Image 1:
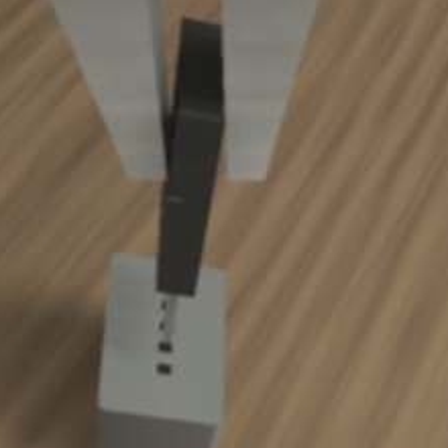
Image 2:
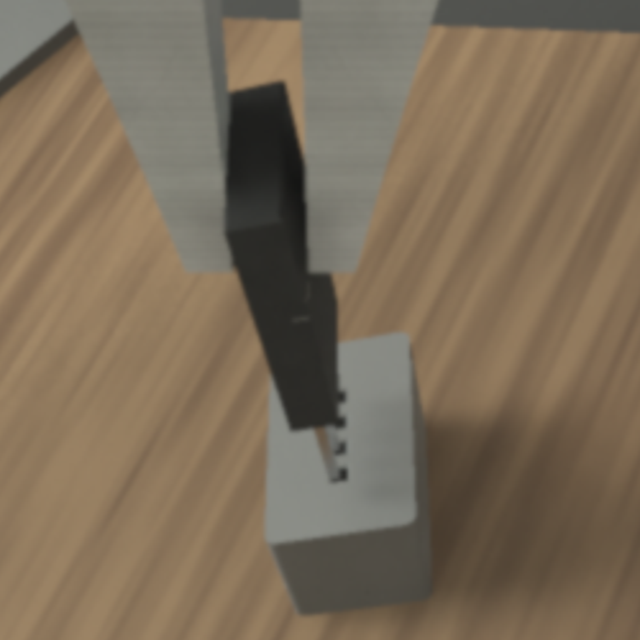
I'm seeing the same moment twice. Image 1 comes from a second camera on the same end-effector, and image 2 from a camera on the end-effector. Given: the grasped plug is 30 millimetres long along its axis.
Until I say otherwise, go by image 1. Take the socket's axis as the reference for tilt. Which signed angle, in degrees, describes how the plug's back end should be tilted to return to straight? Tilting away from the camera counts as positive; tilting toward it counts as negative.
-2°
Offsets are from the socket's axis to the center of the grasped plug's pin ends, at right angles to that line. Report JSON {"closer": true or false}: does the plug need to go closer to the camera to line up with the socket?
{"closer": true}
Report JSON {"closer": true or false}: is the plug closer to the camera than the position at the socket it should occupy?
{"closer": false}
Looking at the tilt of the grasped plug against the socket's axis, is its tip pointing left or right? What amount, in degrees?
1° right
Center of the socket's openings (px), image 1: (165, 335)
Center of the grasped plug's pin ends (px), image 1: (168, 307)
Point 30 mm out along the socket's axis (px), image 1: (203, 114)
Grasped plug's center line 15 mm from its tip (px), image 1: (183, 202)
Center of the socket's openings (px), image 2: (339, 434)
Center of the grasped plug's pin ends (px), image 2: (333, 432)
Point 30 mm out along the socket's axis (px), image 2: (258, 151)
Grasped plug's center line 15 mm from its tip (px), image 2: (299, 311)
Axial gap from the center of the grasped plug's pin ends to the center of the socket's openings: 2.6 mm
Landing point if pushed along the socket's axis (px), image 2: (339, 450)
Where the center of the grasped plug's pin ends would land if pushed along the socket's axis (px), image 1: (166, 321)
